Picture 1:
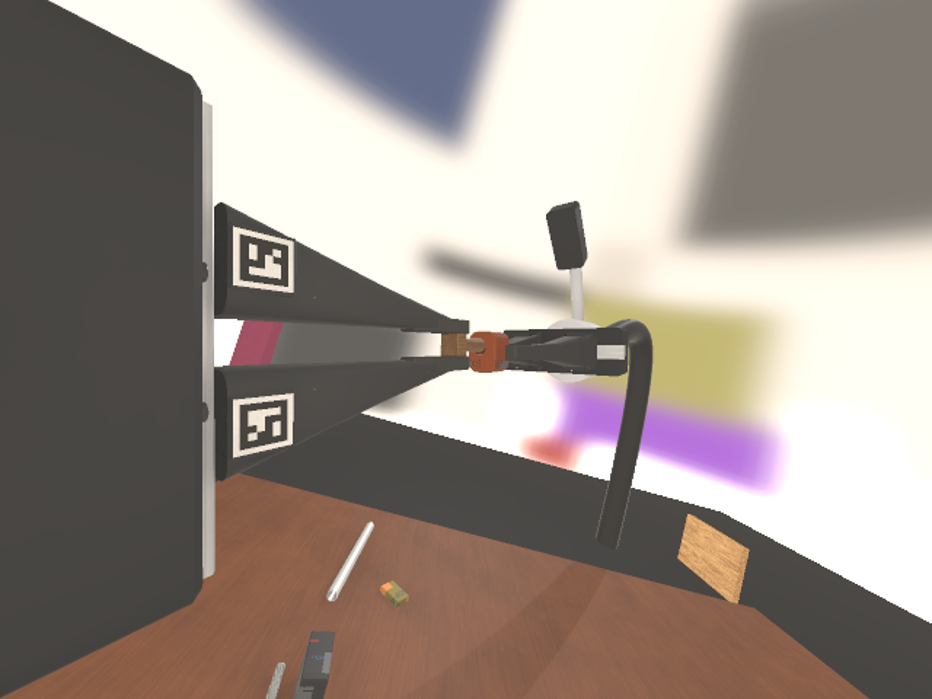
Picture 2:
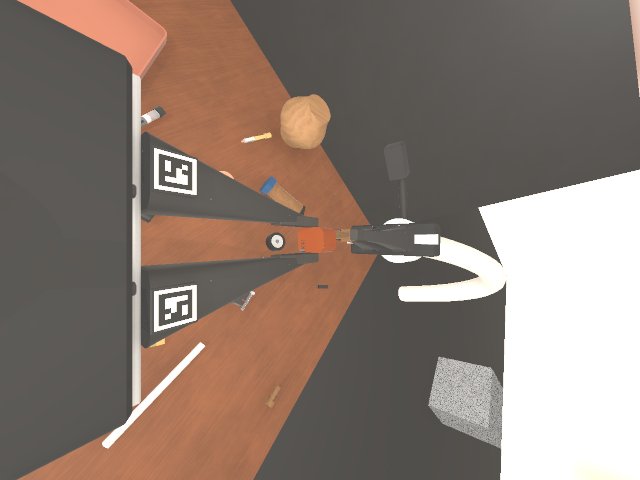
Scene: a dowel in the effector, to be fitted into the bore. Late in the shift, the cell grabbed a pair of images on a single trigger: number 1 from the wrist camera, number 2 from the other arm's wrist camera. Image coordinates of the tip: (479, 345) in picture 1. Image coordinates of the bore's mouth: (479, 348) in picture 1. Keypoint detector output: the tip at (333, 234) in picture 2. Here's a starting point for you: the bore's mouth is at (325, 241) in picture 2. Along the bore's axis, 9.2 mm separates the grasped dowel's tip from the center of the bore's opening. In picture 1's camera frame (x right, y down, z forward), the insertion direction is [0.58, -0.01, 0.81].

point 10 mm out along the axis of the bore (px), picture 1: (471, 348)
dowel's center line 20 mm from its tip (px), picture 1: (461, 344)
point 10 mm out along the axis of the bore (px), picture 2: (331, 241)
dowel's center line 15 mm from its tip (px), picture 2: (342, 235)
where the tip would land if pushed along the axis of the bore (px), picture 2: (327, 234)
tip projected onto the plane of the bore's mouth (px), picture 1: (487, 345)

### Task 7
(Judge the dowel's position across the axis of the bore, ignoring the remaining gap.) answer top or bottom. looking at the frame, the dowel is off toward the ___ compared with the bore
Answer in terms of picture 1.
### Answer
top

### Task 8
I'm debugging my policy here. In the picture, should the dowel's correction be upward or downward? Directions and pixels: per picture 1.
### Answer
Downward

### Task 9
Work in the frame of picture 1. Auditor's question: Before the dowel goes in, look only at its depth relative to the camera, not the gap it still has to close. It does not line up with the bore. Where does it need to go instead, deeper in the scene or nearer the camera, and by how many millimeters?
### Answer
Deeper in the scene, 6.1 mm

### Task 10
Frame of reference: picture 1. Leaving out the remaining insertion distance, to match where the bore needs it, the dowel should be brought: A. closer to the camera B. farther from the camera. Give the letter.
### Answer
B

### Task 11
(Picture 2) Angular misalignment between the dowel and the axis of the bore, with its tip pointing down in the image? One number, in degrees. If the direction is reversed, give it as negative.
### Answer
0
